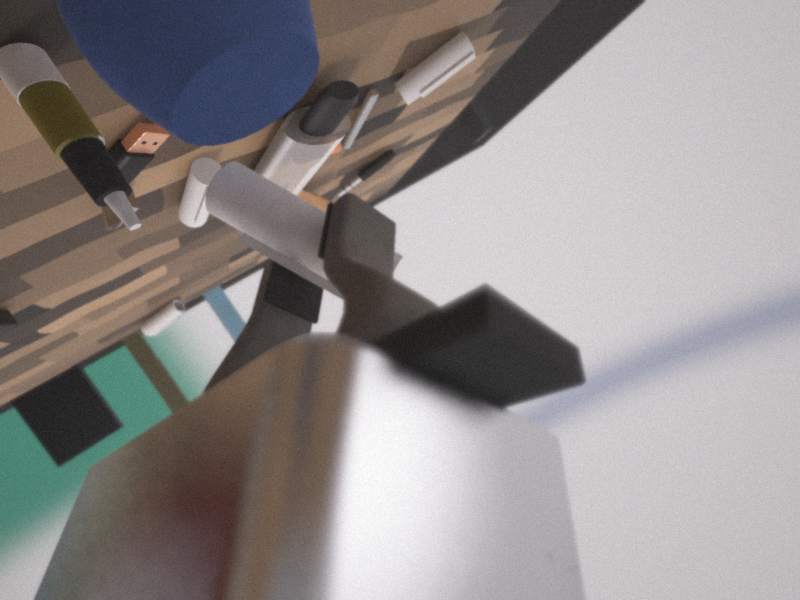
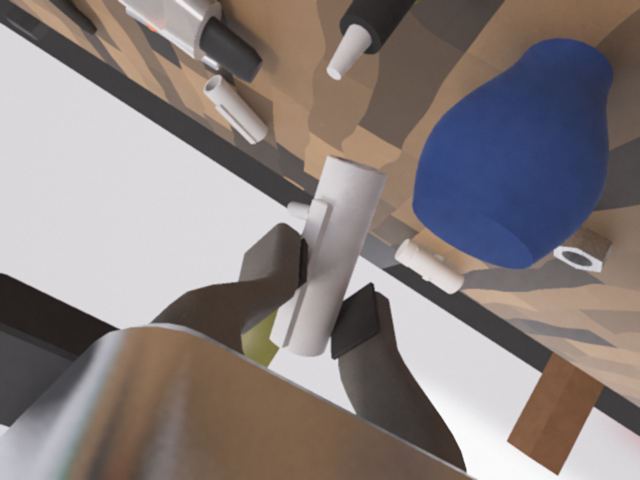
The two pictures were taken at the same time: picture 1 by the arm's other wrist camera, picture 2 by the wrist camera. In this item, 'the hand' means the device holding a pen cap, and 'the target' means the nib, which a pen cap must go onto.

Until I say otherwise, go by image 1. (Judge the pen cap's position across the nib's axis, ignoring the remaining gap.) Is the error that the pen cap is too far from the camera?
No

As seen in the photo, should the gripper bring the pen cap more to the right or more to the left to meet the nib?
It should bring it more to the left.

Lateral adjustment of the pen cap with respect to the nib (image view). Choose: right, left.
Left

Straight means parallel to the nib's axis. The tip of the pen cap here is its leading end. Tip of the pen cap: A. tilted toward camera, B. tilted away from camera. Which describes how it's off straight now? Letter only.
B

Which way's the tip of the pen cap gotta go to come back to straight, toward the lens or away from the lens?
Toward

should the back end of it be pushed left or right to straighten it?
left
